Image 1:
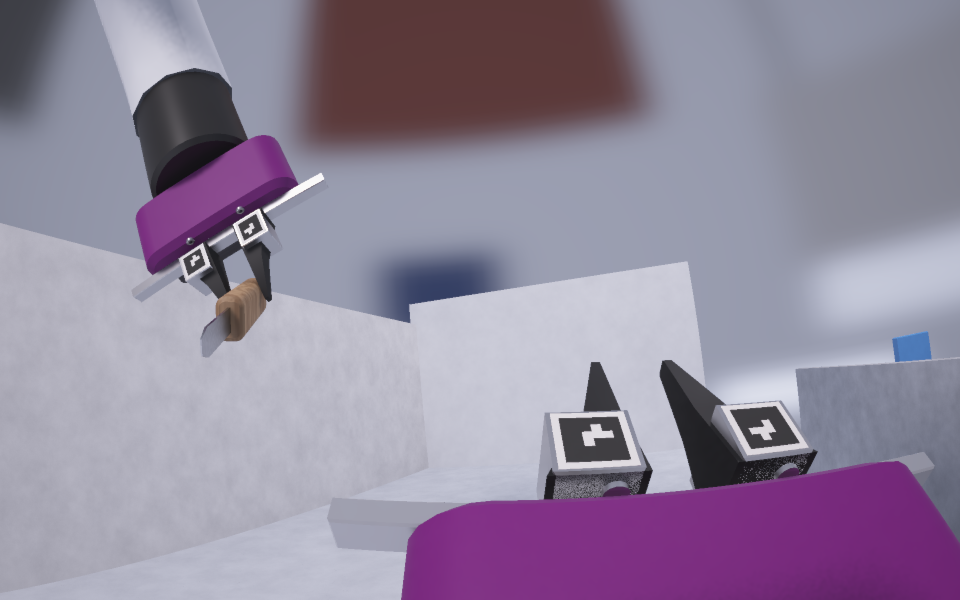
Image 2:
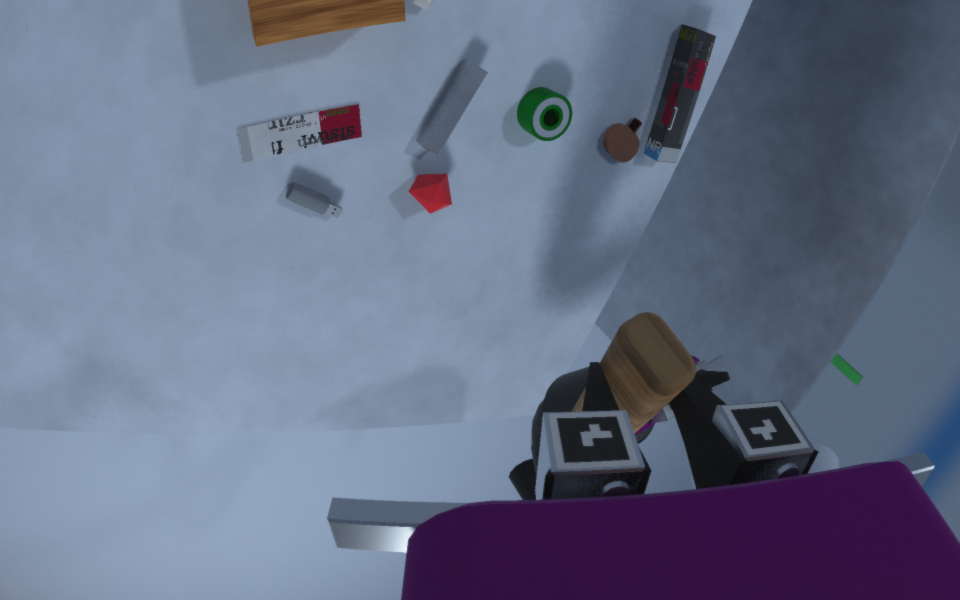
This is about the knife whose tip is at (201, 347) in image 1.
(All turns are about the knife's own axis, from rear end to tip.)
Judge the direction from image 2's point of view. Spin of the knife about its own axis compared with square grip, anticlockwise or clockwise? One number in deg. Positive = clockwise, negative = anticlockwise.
-30.6
